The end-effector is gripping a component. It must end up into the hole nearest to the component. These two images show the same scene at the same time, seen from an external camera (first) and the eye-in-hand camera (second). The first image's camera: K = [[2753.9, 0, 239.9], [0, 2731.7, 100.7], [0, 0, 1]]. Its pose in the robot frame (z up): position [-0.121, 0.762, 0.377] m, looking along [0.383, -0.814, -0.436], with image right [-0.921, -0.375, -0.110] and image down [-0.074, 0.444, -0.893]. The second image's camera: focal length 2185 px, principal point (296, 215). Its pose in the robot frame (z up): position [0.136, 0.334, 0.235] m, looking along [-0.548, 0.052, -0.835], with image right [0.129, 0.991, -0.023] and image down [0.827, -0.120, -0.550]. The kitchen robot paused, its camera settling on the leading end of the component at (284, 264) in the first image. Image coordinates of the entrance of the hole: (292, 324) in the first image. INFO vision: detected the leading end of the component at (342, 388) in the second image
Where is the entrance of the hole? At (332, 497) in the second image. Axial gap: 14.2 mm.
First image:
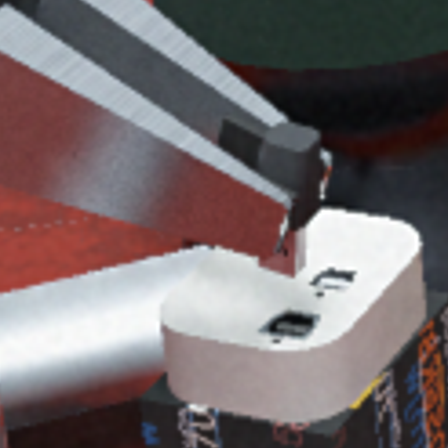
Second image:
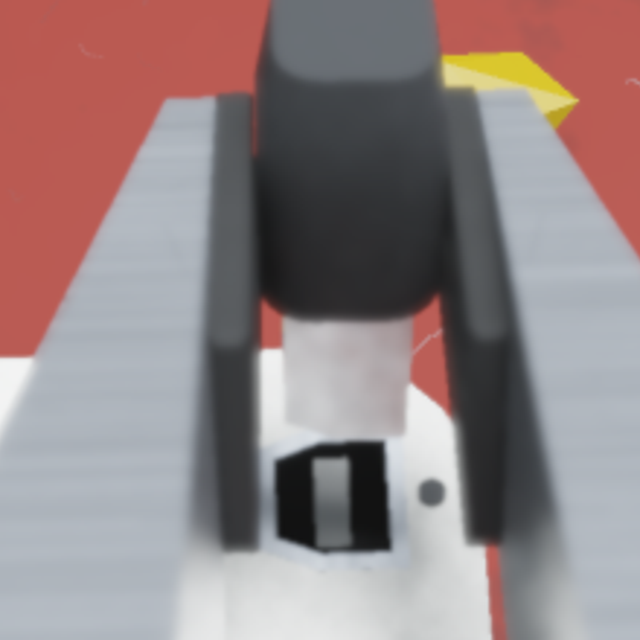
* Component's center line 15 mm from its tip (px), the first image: (288, 200)
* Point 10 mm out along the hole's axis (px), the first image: (287, 280)
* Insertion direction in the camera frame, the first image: [0.11, 0.89, 0.44]
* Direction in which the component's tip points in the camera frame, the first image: [-0.04, 0.84, 0.54]
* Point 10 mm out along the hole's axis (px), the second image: (330, 426)
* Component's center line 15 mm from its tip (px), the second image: (347, 218)
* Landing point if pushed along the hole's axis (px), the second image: (344, 491)
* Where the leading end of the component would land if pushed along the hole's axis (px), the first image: (292, 326)

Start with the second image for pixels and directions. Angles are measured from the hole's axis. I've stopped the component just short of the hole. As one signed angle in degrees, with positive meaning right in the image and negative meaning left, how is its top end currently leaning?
2°

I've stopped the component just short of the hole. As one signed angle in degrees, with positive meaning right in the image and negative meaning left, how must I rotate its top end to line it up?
-2°

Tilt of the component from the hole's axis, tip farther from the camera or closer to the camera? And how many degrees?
11° closer

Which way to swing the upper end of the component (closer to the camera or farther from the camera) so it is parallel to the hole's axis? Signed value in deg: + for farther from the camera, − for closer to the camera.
-11

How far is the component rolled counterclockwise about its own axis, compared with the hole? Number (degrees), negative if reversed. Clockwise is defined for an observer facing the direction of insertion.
0
